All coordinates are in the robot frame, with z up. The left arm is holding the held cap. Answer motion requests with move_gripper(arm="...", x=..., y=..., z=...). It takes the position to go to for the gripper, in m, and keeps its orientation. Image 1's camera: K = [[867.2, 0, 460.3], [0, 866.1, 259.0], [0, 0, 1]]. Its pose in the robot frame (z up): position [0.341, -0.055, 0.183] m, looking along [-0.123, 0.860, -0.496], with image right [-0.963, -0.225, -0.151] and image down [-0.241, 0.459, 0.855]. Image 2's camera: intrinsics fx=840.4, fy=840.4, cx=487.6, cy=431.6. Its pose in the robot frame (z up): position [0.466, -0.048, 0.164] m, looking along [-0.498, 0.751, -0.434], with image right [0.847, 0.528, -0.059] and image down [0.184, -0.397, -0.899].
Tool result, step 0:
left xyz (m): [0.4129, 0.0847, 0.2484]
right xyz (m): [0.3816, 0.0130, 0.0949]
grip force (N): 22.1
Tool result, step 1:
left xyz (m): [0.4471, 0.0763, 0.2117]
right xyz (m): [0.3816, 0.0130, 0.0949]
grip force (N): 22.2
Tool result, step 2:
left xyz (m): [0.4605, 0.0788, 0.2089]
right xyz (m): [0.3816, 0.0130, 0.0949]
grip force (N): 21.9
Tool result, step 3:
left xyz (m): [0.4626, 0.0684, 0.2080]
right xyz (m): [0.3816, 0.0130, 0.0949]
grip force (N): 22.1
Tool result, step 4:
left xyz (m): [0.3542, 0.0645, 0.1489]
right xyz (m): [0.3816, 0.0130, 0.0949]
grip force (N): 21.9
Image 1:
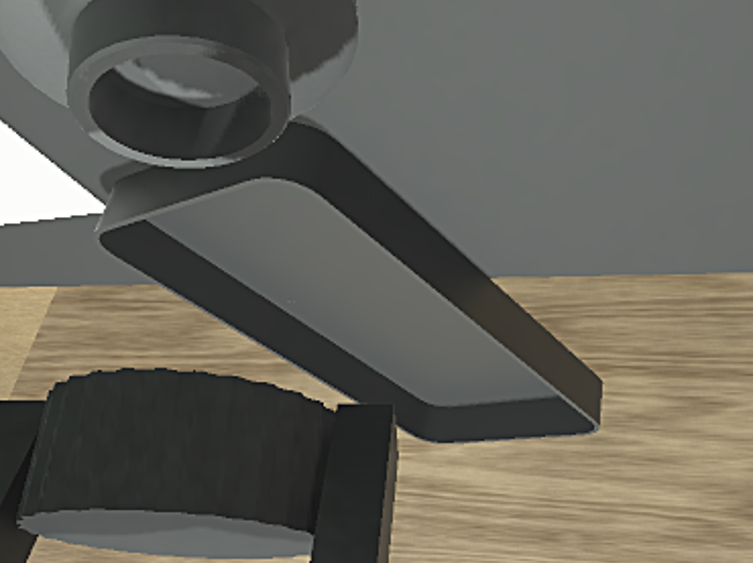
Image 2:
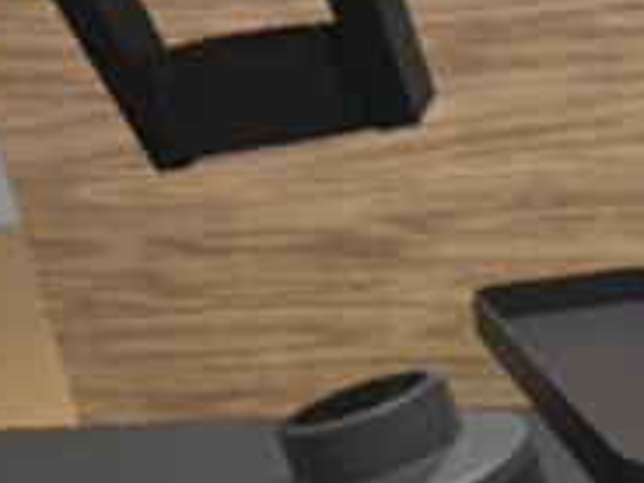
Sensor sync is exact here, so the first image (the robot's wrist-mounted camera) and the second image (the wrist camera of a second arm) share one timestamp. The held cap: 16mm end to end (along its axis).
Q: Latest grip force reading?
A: 21.9 N
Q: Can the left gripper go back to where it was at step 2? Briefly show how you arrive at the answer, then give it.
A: Now at [0.3542, 0.0645, 0.1489]
Move by [0.1063, 0.0143, 0.0600]
x: 0.3542 + 0.1063 = 0.4605
y: 0.0645 + 0.0143 = 0.0788
z: 0.1489 + 0.0600 = 0.2089
=> move_gripper(arm="left", x=0.4605, y=0.0788, z=0.2089)
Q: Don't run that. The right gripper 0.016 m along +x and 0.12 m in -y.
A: move_gripper(arm="right", x=0.3976, y=-0.1070, z=0.0949)
